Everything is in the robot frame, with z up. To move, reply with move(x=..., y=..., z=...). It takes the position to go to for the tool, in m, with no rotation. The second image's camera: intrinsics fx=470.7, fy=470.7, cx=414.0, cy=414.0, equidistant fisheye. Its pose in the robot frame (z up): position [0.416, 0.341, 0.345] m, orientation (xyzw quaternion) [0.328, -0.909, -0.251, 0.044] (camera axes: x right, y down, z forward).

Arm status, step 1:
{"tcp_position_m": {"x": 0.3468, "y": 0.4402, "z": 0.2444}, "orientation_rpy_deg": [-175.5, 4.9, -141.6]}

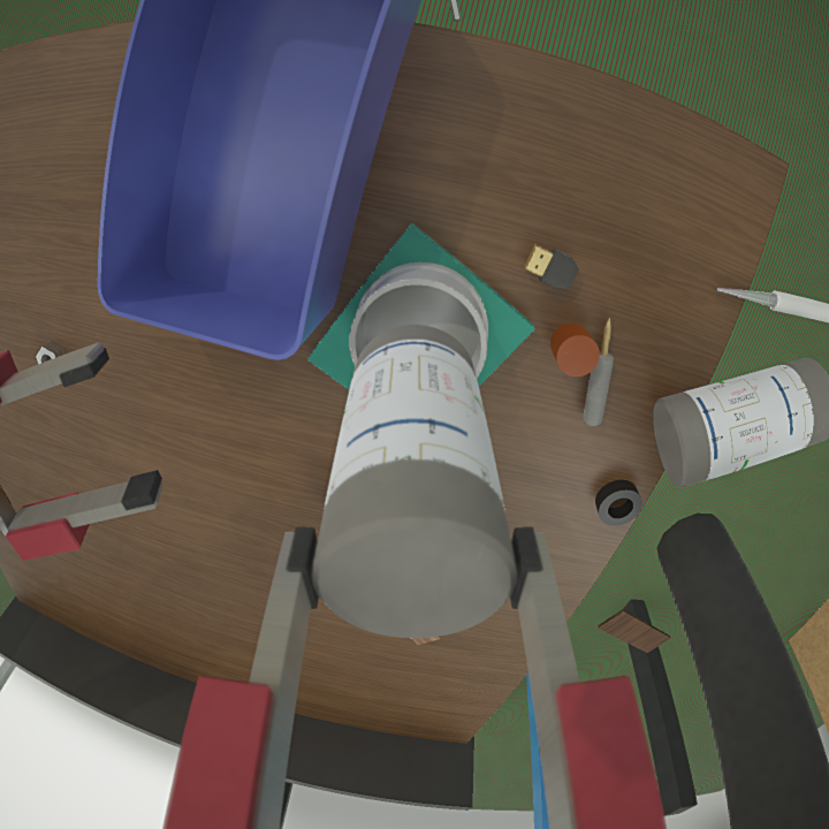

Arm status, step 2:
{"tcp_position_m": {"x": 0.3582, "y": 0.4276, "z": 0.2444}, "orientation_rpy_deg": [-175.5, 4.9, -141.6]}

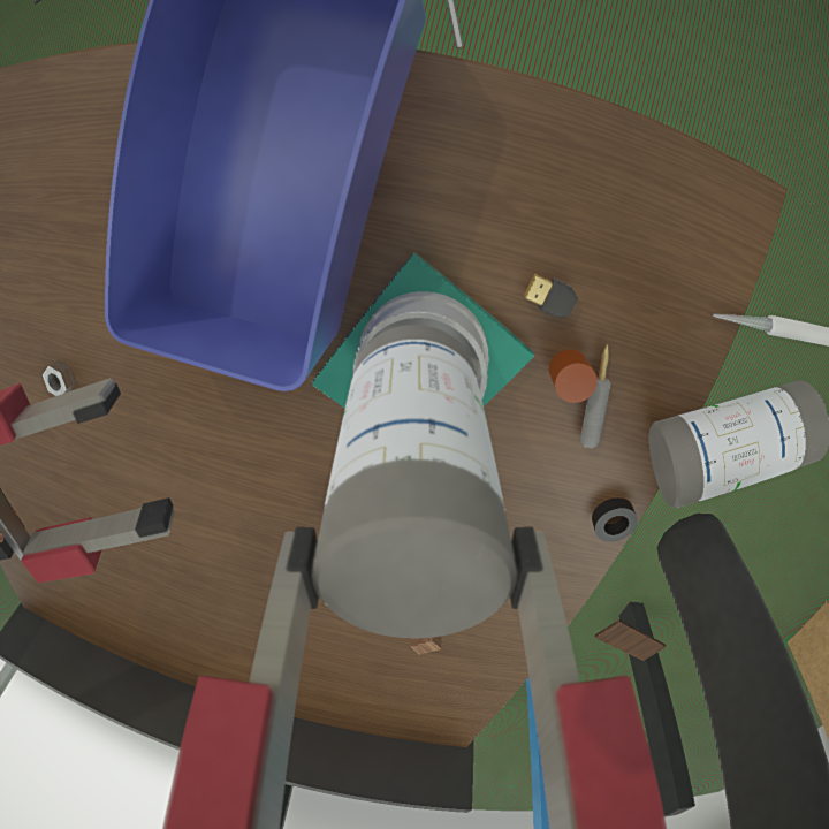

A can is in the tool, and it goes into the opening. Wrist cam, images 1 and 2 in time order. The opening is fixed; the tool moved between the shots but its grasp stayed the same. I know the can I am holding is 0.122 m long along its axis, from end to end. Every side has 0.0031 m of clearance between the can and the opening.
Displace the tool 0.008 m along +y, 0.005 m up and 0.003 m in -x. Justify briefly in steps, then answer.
Now at {"x": 0.3582, "y": 0.4276, "z": 0.2444}
Move by {"x": -0.0030, "y": 0.0080, "z": 0.0050}
x: 0.3582 - 0.0030 = 0.3552
y: 0.4276 + 0.0080 = 0.4356
z: 0.2444 + 0.0050 = 0.2494
Final answer: move(x=0.3552, y=0.4356, z=0.2494)
